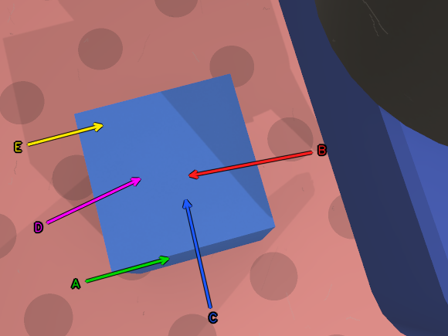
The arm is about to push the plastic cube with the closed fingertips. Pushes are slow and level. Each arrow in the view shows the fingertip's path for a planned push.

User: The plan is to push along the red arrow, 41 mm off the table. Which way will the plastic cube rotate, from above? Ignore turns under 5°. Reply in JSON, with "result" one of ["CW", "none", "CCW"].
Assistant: {"result": "none"}
